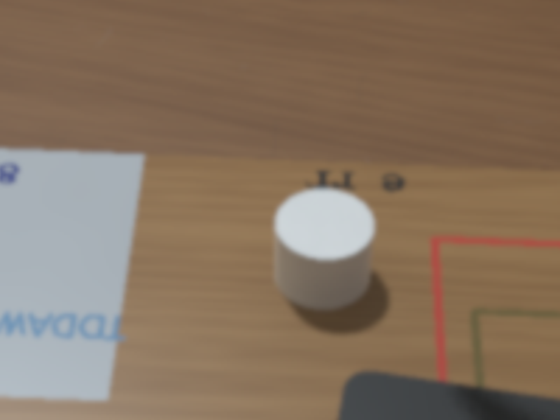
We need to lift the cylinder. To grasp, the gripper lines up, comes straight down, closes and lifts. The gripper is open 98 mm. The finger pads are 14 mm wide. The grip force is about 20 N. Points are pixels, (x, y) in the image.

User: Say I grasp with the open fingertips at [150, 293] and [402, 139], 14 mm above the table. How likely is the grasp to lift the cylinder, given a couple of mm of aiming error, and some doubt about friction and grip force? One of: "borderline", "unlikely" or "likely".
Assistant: borderline
